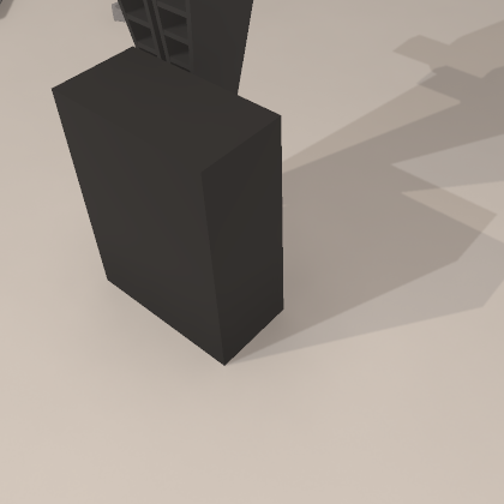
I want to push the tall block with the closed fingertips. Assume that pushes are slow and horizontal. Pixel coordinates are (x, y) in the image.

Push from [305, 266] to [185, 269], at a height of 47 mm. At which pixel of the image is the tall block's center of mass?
[180, 211]

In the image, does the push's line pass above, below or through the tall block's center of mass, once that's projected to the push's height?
Below it

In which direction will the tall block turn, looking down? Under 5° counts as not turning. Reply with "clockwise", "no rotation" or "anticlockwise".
clockwise
